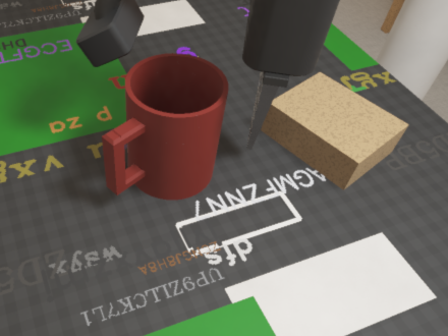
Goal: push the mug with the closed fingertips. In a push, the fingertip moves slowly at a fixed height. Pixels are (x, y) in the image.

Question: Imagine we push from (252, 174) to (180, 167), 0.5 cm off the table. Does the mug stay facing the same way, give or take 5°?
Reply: Yes.
